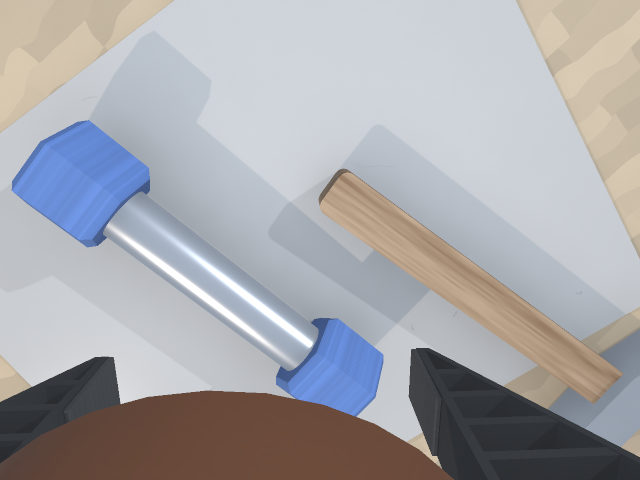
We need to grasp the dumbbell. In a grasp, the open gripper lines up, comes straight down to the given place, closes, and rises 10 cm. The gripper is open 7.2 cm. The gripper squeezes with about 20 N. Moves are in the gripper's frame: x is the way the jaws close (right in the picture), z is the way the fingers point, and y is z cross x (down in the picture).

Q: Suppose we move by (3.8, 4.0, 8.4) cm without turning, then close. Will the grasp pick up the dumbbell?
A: No.
